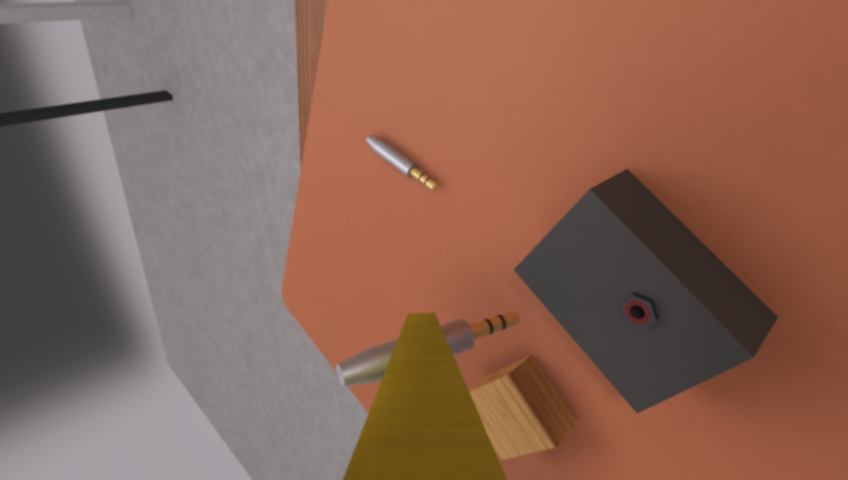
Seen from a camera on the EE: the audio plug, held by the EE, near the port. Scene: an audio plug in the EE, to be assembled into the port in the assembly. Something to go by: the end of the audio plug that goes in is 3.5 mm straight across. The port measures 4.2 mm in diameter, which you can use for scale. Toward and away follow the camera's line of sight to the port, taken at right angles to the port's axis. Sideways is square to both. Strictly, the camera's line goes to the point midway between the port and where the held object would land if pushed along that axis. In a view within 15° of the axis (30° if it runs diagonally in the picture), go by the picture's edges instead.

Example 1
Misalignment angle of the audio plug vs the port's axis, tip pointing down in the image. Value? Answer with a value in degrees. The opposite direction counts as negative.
15

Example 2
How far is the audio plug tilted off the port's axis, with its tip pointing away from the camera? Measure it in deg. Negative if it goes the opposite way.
-8
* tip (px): [516, 317]
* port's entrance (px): [637, 312]
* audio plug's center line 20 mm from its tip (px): [441, 341]
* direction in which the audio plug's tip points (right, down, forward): [0.88, -0.20, 0.43]
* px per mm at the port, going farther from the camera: 3.0
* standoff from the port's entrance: 38.7 mm
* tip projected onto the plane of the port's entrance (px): [597, 258]
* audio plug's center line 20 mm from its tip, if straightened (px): [459, 358]
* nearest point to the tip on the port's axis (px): [562, 384]
